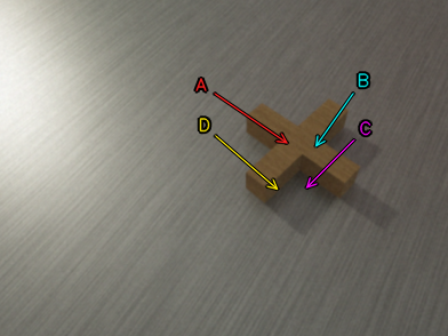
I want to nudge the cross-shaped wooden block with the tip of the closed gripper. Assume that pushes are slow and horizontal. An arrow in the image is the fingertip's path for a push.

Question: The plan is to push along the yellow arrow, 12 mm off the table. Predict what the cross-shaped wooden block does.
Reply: It slides, and turns counterclockwise by about 30° (seen from above).
